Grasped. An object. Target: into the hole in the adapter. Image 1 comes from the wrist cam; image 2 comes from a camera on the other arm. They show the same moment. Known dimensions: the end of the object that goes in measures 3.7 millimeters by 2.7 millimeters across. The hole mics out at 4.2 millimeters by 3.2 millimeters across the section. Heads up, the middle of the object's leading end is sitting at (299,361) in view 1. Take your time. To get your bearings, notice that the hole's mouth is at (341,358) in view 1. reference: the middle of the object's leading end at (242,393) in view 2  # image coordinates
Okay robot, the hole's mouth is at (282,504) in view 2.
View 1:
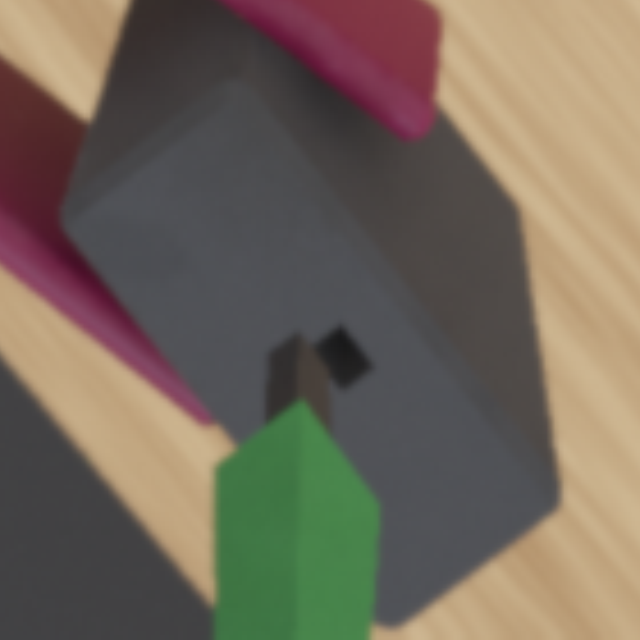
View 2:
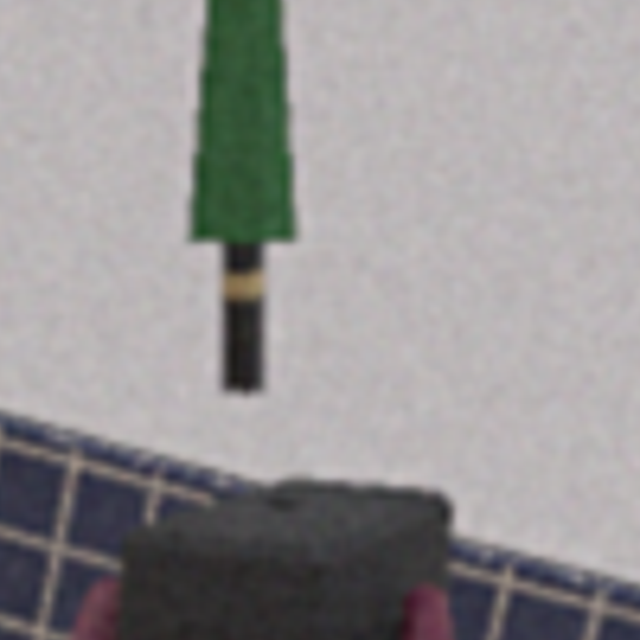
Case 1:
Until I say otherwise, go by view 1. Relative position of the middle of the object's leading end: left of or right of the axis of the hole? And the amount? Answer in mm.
3.1 mm left
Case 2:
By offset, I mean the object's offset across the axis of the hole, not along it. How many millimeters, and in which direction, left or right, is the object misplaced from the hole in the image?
3.1 mm, left
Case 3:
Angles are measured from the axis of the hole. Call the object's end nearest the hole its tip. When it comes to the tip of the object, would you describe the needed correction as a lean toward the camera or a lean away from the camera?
Toward
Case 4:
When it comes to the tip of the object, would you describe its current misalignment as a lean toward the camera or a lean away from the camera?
Away
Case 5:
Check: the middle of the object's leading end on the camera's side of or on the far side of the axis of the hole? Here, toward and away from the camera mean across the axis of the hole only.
camera's side
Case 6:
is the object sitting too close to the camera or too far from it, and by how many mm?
too close to the camera, 6.4 mm
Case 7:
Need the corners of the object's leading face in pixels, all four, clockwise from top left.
(267,351), (299,328), (330,370), (299,394)
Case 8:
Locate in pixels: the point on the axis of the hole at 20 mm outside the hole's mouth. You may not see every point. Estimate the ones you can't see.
(335,554)
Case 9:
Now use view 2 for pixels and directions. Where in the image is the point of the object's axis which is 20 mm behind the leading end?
(243,162)
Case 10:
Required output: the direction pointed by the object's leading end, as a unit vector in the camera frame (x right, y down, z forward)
[-0.01, 1.00, 0.08]
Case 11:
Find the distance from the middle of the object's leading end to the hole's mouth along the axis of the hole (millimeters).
10.4
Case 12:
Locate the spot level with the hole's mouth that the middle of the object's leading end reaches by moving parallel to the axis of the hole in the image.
(237,511)
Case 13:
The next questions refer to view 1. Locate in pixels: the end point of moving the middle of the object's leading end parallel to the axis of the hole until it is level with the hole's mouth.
(304,274)
